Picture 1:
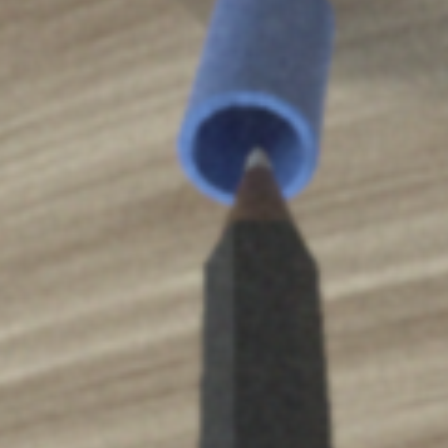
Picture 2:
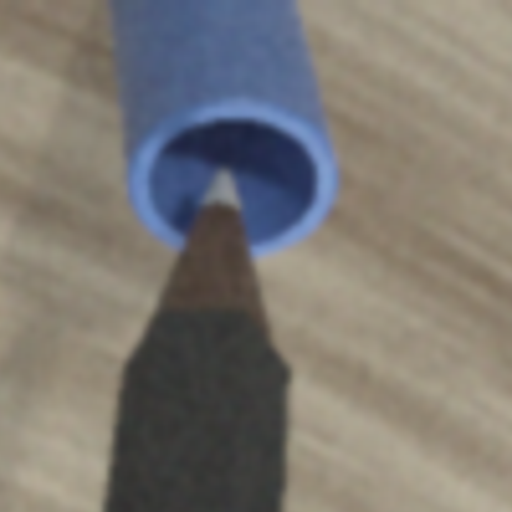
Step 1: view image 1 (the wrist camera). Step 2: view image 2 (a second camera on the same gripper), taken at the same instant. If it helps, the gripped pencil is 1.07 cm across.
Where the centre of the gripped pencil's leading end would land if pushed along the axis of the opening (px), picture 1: x=258, y=151
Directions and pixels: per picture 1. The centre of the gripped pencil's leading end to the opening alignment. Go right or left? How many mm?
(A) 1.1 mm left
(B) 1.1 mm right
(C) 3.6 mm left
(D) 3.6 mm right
A
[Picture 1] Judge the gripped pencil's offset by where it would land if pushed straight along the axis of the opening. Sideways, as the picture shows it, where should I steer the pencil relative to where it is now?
Further left
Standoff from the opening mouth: 0.2 mm
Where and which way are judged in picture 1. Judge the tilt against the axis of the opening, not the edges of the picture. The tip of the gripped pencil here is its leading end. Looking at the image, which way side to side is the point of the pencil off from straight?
Left
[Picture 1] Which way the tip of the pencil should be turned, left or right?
It should be turned to the right.
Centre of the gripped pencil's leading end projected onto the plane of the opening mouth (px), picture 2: x=223, y=174
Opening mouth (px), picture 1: x=247, y=152
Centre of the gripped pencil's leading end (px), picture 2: x=223, y=176
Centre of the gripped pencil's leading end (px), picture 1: x=258, y=152
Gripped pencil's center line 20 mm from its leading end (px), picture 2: x=209, y=330
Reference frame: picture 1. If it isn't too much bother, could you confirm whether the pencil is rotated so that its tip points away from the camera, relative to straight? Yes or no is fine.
Yes
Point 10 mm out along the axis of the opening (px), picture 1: x=238, y=200
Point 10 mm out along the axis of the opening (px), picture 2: x=245, y=261
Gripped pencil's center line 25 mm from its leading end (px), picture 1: x=261, y=267
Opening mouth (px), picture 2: x=233, y=184
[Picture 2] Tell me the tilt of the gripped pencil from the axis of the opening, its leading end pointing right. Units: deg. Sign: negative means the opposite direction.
7
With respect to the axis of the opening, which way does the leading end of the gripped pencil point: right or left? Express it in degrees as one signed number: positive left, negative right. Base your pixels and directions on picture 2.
-7
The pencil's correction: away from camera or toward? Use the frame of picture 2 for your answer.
Away from the camera.
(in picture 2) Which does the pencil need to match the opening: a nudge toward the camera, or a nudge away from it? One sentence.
It needs a nudge away from the camera.
